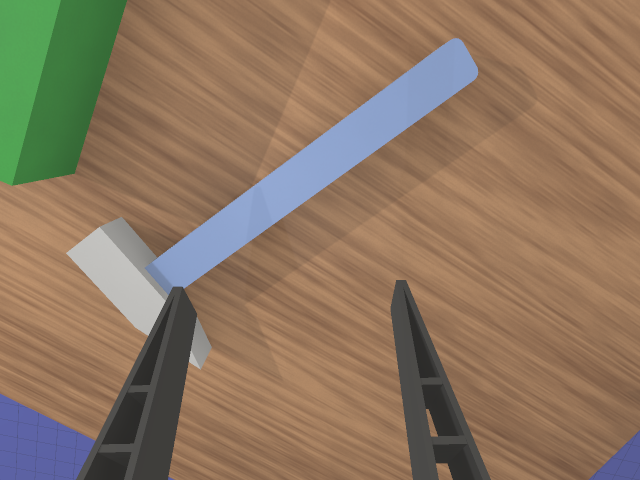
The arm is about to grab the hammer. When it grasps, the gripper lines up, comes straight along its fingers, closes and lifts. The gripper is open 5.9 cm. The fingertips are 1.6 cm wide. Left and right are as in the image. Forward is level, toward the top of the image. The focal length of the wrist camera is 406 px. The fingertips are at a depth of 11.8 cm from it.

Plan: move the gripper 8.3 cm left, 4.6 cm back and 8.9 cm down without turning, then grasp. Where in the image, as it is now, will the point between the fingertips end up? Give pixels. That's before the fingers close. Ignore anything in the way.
[148, 310]

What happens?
It's held firmly, and lifts cleanly.
